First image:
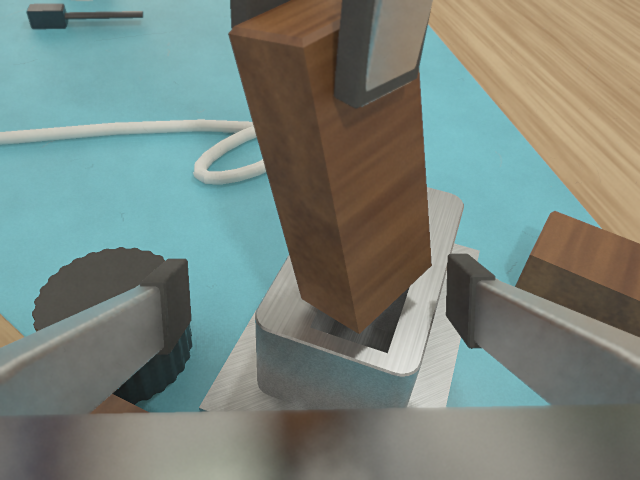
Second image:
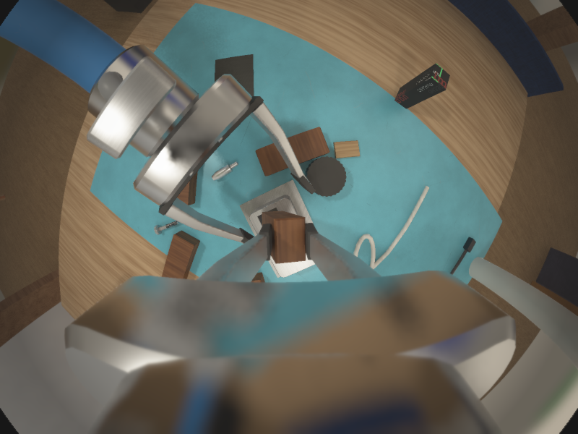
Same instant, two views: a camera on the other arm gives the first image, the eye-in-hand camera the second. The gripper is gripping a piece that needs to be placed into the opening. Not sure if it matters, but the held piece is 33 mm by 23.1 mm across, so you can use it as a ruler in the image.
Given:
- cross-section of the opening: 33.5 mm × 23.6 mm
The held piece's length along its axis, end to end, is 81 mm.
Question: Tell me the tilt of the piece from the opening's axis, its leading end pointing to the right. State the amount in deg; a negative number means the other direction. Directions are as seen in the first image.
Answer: 14
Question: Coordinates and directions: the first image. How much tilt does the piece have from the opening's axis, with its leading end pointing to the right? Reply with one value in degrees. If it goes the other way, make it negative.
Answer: 14
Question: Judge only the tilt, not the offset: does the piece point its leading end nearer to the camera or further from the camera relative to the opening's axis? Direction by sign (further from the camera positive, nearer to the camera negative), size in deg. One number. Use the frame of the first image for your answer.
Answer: -2
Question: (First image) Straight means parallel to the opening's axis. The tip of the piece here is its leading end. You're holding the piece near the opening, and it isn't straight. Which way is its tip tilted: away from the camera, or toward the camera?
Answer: toward
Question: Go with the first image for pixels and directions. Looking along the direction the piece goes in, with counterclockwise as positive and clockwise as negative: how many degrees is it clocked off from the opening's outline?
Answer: -24°
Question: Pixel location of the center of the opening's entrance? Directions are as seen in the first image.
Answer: (364, 298)
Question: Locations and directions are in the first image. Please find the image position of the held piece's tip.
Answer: (367, 285)
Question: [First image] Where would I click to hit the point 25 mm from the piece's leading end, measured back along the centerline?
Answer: (356, 219)
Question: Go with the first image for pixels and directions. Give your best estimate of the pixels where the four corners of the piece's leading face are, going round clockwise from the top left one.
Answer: (307, 301), (374, 245), (426, 269), (359, 332)
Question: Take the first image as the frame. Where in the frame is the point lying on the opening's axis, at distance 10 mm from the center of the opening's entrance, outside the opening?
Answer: (368, 277)
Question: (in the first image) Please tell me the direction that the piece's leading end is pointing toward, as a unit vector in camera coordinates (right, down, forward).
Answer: [0.17, 0.77, 0.62]
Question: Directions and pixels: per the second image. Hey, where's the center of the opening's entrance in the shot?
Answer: (273, 225)
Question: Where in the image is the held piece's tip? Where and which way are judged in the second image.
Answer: (272, 226)
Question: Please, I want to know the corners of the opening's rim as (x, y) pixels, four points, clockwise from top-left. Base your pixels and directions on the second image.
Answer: (257, 216), (276, 207), (289, 233), (270, 242)
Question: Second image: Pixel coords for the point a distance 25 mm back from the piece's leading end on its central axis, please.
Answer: (276, 229)
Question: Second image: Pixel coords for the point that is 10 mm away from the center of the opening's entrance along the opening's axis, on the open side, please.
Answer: (272, 227)
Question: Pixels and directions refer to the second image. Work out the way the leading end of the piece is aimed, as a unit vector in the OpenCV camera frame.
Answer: [-0.23, -0.09, 0.97]
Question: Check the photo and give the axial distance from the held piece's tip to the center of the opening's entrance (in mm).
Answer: 6.5
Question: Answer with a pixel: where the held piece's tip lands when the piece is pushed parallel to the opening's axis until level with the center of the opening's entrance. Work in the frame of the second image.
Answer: (273, 225)
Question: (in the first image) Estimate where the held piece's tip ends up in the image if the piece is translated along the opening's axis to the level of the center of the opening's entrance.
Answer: (364, 299)
